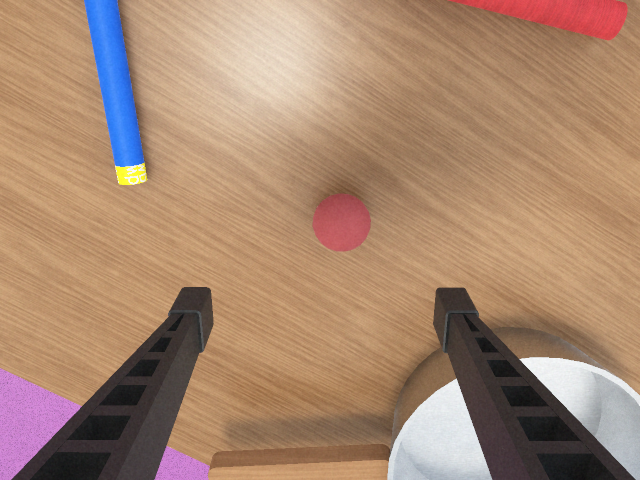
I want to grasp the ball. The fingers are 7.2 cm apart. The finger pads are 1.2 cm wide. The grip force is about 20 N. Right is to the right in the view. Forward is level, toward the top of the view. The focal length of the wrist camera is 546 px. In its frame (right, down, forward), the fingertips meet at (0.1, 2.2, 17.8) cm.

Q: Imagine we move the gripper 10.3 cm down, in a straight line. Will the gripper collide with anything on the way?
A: No.

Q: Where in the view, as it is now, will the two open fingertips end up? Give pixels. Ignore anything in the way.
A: (251, 208) and (395, 208)

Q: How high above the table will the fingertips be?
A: 5.2 cm

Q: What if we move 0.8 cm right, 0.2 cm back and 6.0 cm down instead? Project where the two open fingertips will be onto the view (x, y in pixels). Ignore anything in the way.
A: (258, 245) and (426, 245)

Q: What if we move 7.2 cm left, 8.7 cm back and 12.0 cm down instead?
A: (139, 340) and (261, 340)

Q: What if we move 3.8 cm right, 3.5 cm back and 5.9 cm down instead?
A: (327, 314) and (488, 315)
